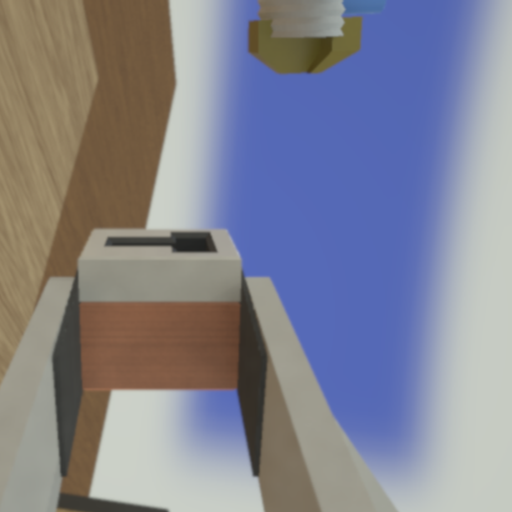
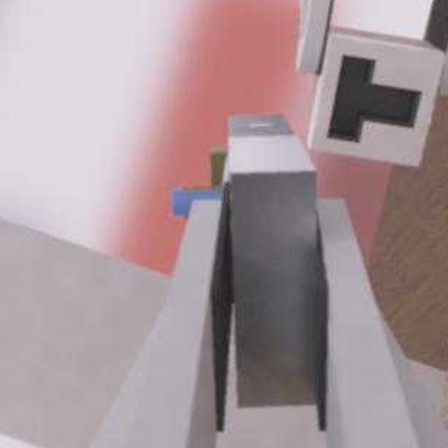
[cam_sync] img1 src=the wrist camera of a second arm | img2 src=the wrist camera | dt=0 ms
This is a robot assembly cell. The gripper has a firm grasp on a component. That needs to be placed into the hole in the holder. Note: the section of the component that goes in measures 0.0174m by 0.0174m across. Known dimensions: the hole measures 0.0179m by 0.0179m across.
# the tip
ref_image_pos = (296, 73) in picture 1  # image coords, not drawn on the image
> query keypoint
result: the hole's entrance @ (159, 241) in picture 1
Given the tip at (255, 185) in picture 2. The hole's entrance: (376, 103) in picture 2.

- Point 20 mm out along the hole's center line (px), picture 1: (159, 129)
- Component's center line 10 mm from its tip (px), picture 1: (298, 16)
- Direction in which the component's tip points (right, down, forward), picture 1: [0.03, 0.93, 0.38]
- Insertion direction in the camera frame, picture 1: [0.00, 0.96, 0.29]
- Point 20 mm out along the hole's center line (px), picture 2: (388, 123)
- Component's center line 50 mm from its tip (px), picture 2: (269, 261)
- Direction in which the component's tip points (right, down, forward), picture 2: [-0.04, -0.26, 0.96]
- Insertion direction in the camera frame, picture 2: [0.00, -0.34, 0.94]
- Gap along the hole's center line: 29.8 mm
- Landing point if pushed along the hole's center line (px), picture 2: (255, 147)
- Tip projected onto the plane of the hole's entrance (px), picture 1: (288, 227)
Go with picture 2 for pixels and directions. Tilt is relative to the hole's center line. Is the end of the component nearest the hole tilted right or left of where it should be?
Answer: left
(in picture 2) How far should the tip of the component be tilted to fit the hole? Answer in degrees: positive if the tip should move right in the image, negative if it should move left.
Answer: +2.7°
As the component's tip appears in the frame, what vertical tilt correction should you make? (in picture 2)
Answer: Tip tilted up
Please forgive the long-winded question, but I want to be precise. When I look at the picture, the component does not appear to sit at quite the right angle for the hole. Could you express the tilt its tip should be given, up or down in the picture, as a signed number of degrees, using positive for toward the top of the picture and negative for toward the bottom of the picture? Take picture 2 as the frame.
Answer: +4.8°
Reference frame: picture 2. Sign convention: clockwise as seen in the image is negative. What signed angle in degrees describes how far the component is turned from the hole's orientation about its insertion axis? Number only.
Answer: 10.0
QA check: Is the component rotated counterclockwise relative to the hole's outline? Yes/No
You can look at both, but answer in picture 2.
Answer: Yes
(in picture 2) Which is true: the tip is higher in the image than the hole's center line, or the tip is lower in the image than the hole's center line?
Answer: Lower
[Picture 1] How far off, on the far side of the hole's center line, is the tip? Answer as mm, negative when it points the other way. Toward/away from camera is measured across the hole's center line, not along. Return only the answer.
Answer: +17.2
